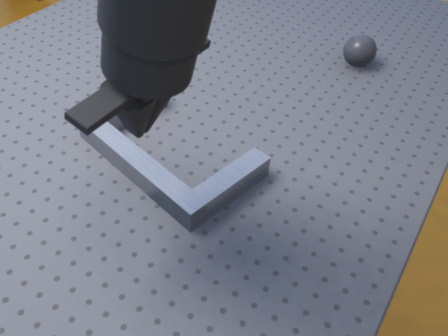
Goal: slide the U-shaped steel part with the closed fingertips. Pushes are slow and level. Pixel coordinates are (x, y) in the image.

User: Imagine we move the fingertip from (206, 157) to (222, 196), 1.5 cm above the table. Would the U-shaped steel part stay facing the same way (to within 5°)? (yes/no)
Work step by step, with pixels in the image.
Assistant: In the image, it goes mostly down.
The center of mass is at (158, 154).
The push's line passes right of the center of mass.
Pushing down, right of the center of mass, turns it clockwise.
Answer: no
